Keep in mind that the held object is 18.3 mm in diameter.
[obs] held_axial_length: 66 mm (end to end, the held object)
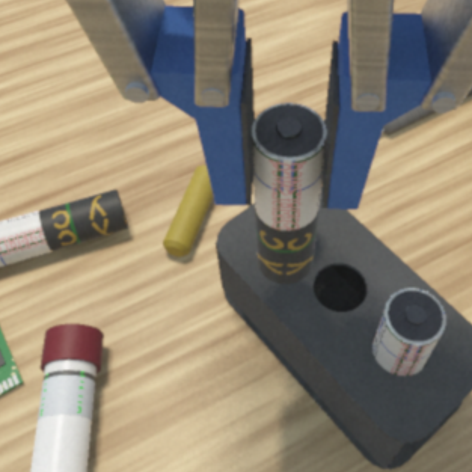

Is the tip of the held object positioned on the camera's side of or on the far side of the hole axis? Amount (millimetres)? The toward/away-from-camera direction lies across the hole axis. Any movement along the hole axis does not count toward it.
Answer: camera's side, 2.9 mm
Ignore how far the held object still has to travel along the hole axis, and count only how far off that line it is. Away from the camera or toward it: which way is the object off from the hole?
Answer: toward
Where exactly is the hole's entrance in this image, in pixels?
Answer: [340, 287]
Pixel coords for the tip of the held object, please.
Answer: [285, 259]
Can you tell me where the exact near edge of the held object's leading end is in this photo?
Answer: [281, 284]
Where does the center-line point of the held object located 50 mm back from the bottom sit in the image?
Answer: [288, 167]
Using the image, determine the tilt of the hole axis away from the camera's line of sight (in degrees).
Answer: 27 degrees
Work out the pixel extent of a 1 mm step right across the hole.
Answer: 2.9
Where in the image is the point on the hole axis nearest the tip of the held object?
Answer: [345, 258]
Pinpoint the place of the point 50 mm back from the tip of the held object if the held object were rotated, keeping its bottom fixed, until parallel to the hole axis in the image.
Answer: [288, 167]
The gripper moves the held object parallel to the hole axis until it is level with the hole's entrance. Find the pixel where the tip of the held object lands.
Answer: [284, 287]
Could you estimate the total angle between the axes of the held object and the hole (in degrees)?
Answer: 0 degrees
